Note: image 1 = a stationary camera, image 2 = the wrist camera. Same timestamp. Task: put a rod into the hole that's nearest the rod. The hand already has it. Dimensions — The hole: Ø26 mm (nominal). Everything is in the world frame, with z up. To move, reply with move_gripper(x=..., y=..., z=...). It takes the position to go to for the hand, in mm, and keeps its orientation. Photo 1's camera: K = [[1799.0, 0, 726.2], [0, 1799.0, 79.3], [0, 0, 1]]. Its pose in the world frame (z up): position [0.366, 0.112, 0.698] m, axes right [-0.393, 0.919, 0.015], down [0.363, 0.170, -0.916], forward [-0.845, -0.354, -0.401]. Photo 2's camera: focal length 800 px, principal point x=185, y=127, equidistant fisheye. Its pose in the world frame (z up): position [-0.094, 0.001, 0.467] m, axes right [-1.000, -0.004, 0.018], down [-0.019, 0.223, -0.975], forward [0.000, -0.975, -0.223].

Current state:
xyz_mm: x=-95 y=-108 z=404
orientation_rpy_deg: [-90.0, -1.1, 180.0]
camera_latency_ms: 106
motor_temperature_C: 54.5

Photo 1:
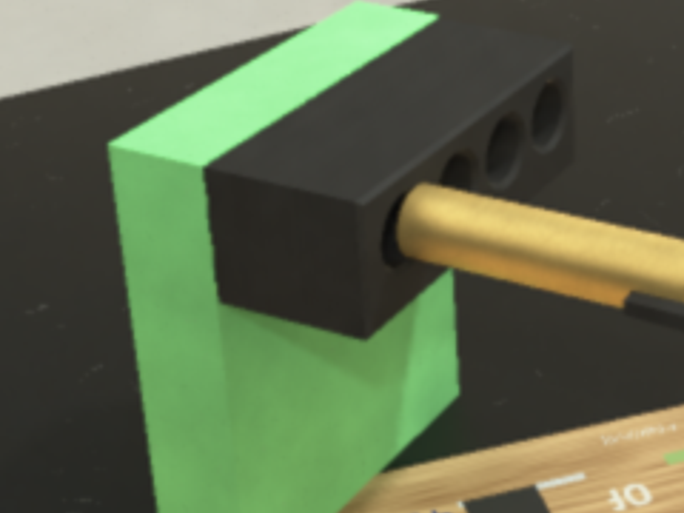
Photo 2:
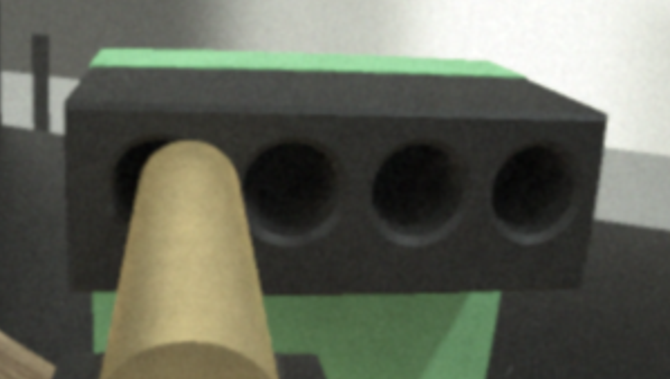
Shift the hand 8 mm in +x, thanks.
move_gripper(x=-87, y=-108, z=404)
